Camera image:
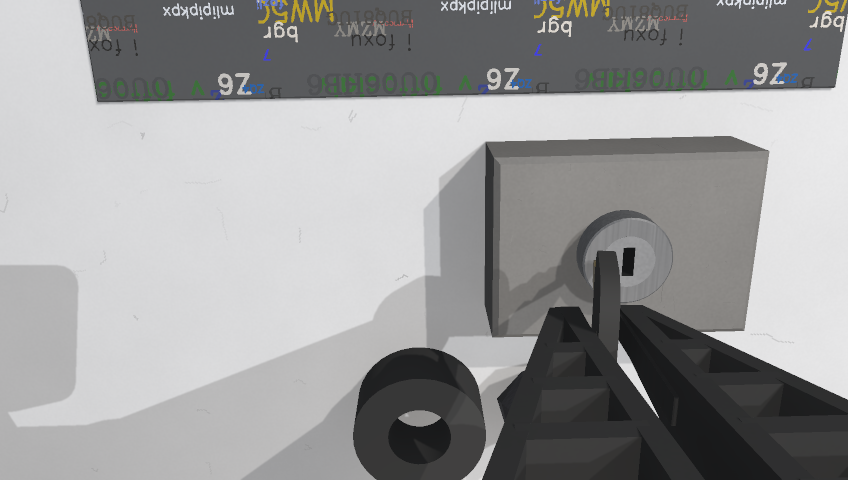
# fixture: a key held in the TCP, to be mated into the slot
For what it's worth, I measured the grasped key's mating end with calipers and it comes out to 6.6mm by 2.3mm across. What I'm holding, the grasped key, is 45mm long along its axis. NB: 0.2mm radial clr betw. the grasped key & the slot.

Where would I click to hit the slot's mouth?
(628, 261)

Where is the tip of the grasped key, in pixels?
(598, 264)

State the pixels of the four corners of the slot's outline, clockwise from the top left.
(623, 247), (635, 247), (633, 275), (621, 276)

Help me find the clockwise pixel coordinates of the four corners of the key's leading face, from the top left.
(593, 259), (603, 260), (603, 268), (592, 267)

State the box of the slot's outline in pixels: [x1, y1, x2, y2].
[621, 247, 635, 276]

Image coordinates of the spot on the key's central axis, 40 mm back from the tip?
(605, 342)

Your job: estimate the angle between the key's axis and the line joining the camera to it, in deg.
20°

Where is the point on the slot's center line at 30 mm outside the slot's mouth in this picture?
(674, 315)

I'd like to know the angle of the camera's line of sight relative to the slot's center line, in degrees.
26°

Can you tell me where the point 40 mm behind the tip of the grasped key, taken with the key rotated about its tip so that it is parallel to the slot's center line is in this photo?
(655, 343)

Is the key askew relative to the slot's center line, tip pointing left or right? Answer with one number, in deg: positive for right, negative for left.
+12
